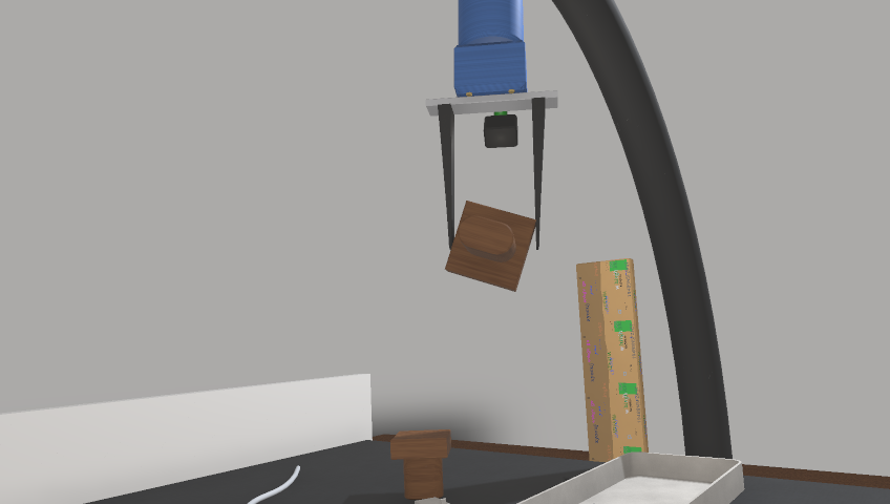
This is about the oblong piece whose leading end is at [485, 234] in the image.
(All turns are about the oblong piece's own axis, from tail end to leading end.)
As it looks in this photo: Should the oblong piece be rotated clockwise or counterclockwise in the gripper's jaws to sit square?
Counterclockwise
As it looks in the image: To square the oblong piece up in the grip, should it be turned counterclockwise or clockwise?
Counterclockwise
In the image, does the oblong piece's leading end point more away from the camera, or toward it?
Toward
